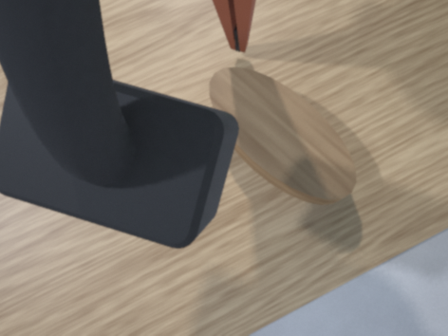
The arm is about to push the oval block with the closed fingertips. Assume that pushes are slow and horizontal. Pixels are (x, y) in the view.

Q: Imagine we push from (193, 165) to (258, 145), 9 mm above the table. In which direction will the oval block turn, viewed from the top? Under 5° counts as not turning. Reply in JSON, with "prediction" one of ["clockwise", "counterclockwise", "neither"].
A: {"prediction": "neither"}
